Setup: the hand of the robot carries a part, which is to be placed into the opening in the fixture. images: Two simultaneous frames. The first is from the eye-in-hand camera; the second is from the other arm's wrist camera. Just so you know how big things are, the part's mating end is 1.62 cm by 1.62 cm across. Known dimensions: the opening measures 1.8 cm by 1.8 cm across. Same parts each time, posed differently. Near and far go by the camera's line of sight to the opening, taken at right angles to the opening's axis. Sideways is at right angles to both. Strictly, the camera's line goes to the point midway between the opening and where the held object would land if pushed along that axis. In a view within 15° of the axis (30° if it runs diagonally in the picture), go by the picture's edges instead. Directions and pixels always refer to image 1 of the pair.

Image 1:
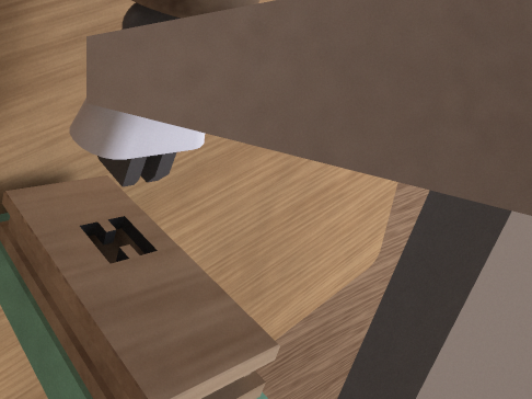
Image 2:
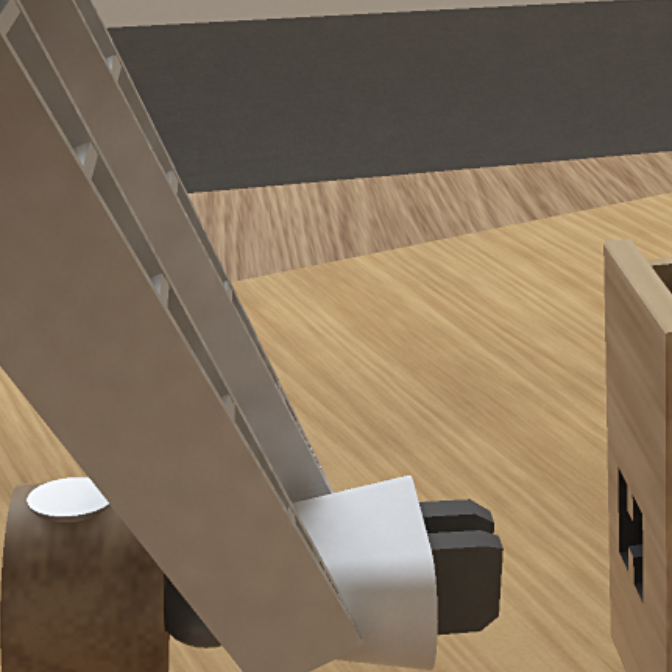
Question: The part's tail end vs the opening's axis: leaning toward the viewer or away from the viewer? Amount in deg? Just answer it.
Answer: toward, 4°
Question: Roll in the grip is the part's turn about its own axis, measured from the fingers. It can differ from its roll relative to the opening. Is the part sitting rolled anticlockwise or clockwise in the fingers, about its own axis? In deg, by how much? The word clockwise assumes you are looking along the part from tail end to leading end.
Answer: 0°
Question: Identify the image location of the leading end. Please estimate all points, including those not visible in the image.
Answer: [128, 170]

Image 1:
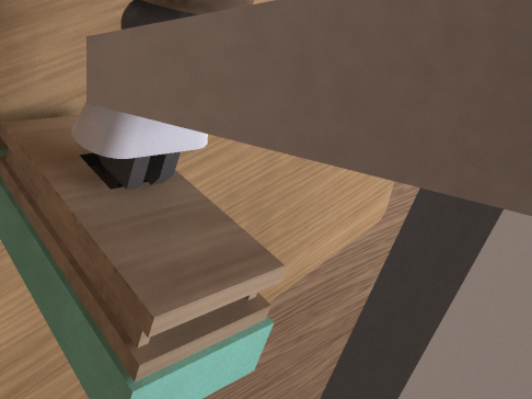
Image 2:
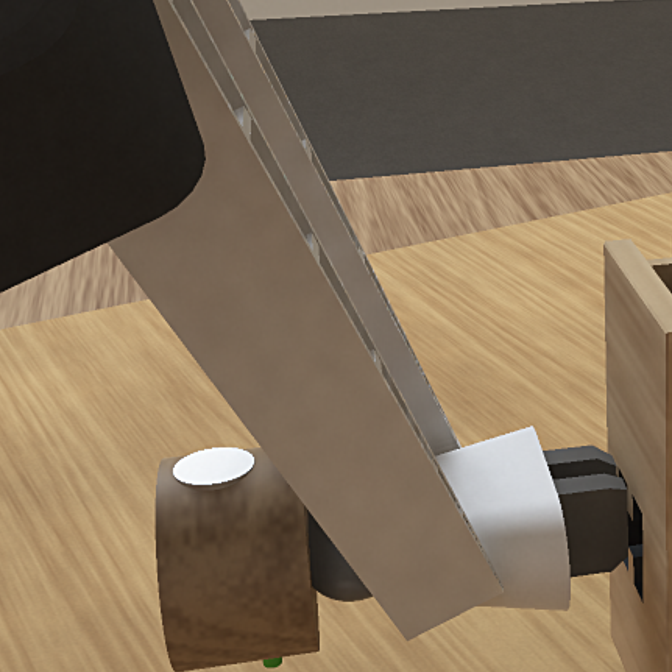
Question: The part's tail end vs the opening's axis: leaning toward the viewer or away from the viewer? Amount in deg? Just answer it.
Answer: away, 1°
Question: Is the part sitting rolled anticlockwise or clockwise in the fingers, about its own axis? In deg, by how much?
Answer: 0°
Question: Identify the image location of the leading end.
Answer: [131, 173]

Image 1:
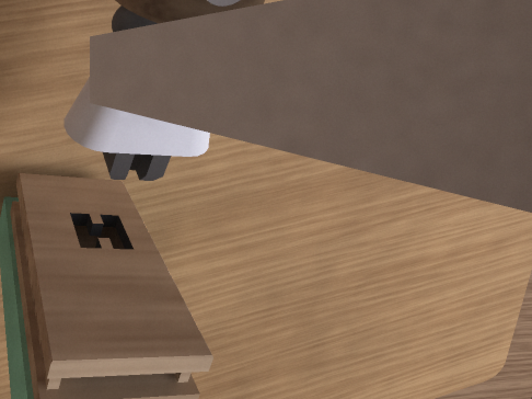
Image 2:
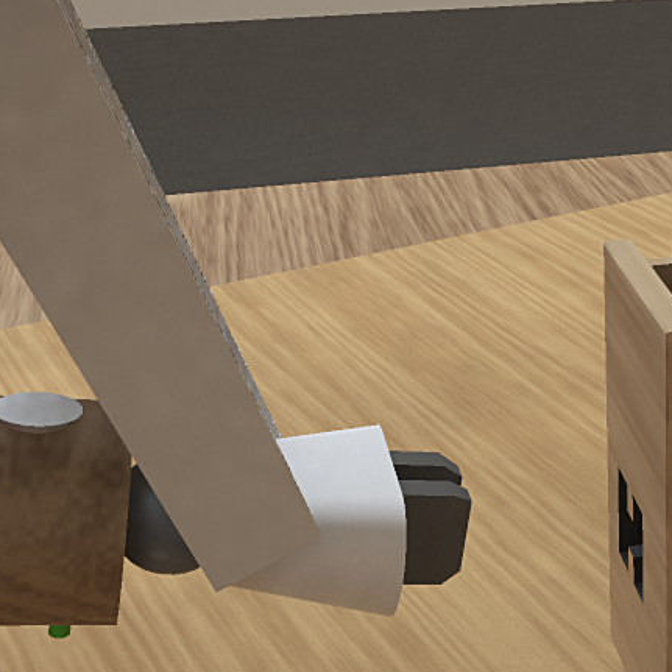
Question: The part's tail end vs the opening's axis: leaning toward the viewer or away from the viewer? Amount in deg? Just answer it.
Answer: toward, 11°
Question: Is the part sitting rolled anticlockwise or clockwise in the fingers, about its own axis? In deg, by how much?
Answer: clockwise, 18°
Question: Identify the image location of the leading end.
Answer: [126, 164]

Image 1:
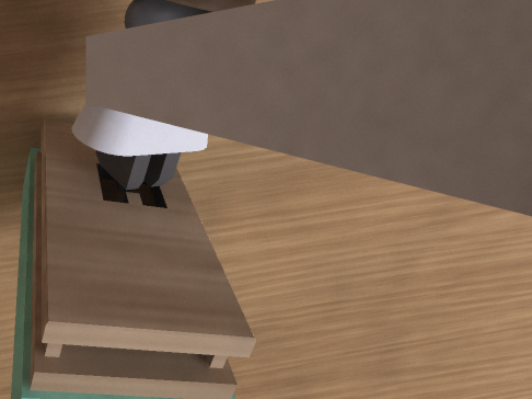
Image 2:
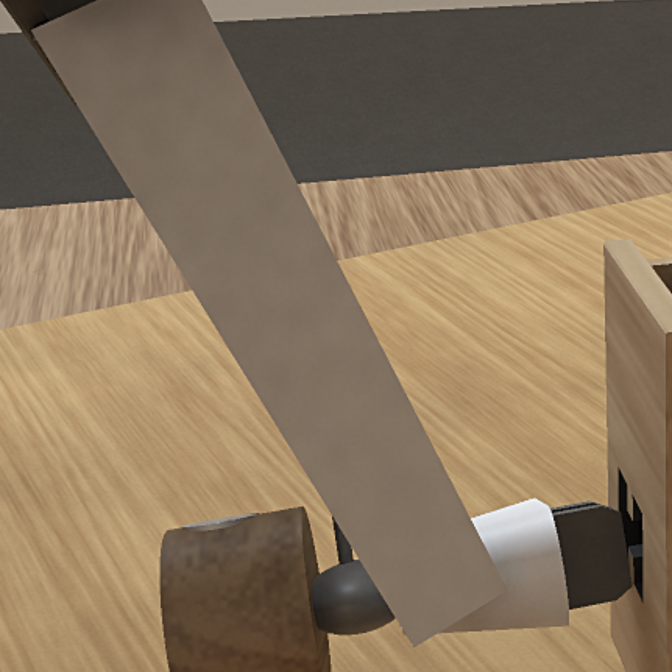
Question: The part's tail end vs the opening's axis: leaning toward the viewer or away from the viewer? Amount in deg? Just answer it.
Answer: away, 4°
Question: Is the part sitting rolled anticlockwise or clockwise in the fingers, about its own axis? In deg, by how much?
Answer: 0°
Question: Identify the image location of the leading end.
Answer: [130, 175]

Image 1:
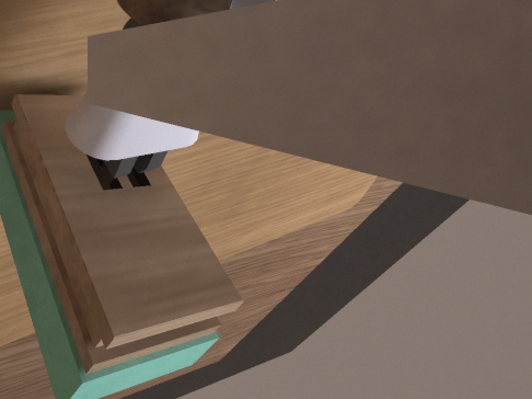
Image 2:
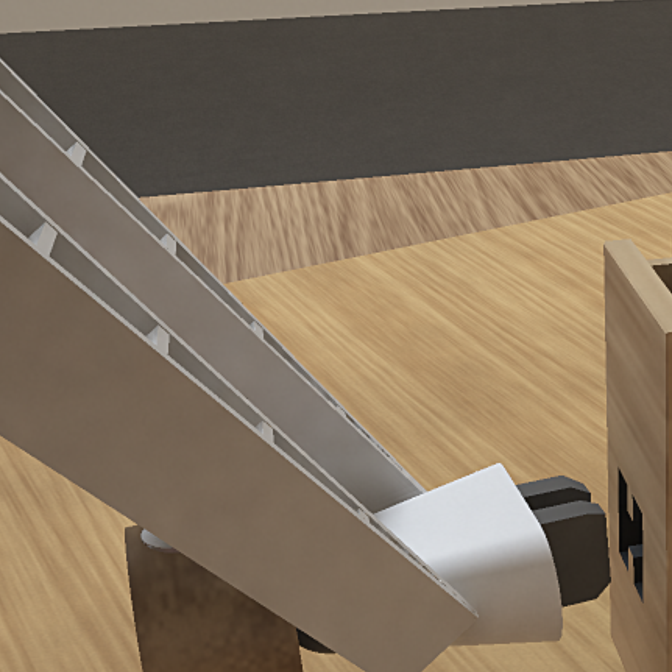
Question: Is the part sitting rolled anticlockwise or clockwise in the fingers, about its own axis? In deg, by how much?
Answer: 0°
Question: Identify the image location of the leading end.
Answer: [121, 158]

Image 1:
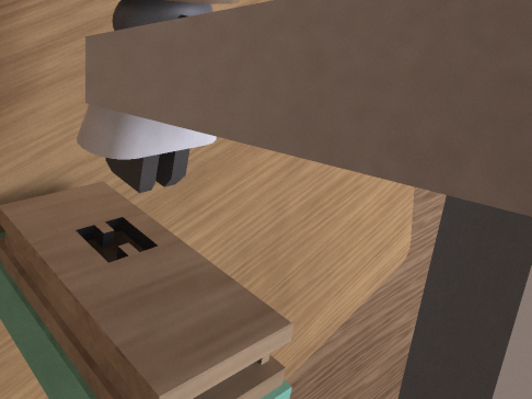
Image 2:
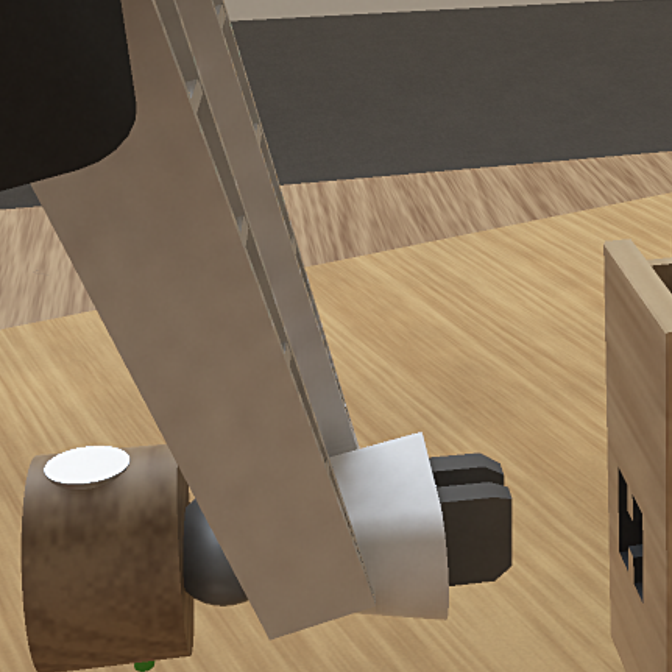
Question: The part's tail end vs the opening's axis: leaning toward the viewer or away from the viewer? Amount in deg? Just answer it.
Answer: toward, 1°
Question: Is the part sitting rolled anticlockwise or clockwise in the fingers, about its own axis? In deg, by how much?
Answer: 0°
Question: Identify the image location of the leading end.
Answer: [143, 178]
